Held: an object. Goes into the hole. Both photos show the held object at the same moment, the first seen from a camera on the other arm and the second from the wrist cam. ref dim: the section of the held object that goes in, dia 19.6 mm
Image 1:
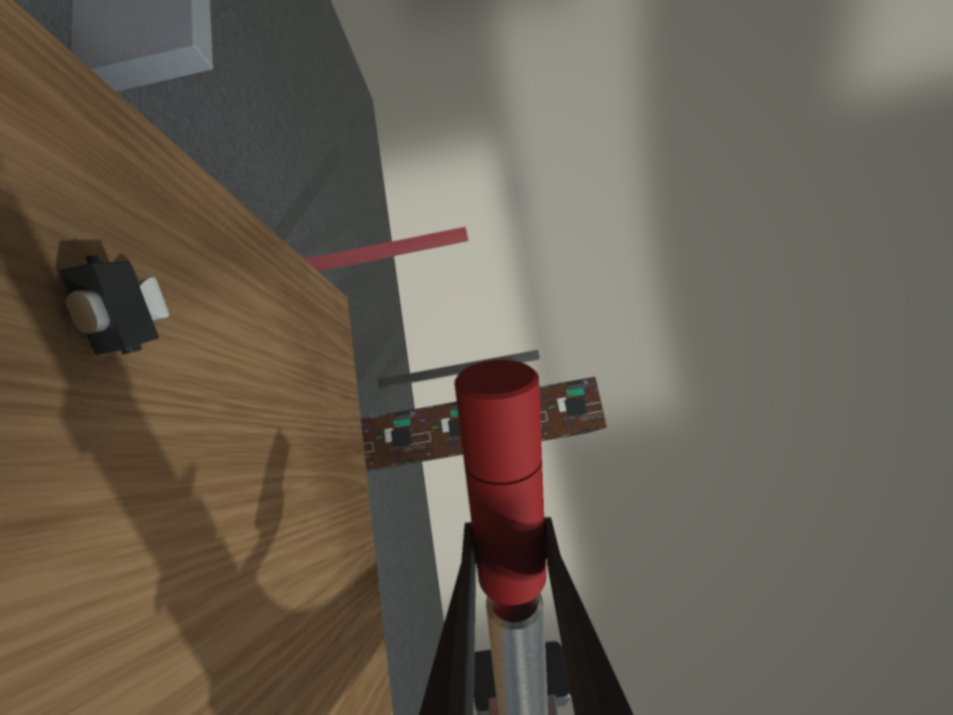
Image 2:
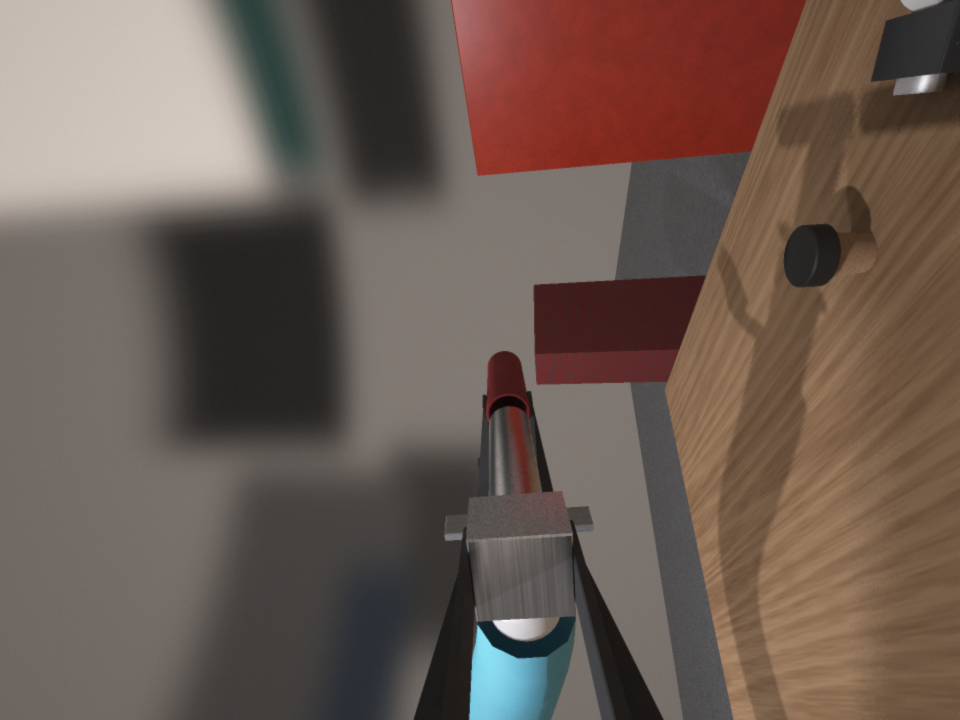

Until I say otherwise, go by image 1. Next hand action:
It's lined up and straight, so guide it straight in.
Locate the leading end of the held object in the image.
(514, 599)
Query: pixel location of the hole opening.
(512, 575)
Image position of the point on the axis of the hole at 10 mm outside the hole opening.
(513, 596)
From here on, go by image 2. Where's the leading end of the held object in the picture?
(509, 423)
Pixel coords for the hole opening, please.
(508, 413)
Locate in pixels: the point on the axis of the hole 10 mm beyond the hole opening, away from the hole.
(509, 422)
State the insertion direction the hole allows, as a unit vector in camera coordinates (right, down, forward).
[0.02, -0.31, 0.95]
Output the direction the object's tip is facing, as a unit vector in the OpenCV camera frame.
[0.02, -0.31, 0.95]
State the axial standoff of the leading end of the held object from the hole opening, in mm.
11.6 mm
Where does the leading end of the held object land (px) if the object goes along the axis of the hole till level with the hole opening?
(508, 413)
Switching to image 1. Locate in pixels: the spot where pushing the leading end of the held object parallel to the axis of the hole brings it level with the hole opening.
(512, 574)
